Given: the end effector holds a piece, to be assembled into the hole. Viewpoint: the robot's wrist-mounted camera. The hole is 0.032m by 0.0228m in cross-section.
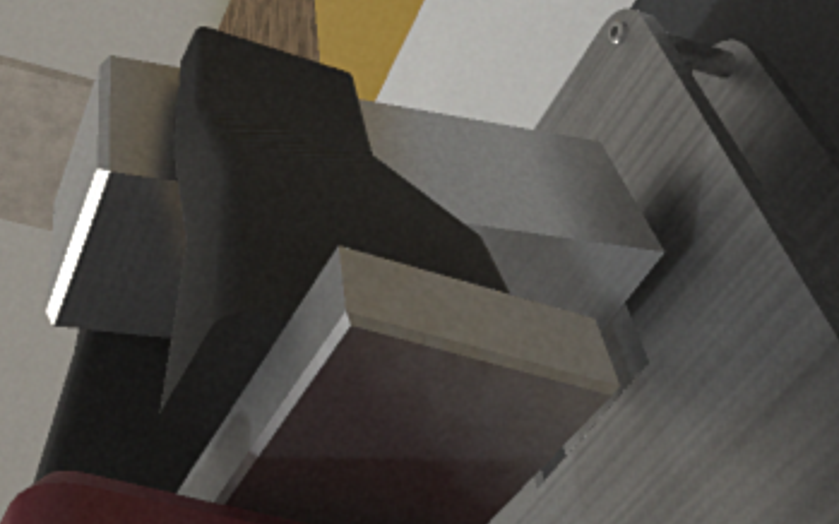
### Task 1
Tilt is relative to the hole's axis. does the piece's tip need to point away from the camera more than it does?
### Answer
no

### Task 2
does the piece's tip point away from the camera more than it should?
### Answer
yes

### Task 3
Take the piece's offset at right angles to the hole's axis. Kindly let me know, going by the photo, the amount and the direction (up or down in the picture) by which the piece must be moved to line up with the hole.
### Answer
Down, 14.6 mm

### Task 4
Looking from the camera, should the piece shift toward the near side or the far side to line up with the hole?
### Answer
Far side

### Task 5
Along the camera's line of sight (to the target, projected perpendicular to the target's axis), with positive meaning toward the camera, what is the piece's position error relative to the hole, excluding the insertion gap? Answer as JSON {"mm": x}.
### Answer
{"mm": 10.4}

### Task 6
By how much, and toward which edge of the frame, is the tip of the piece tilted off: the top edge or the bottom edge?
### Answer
5° toward the top edge

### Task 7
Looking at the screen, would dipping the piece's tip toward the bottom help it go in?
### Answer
Yes
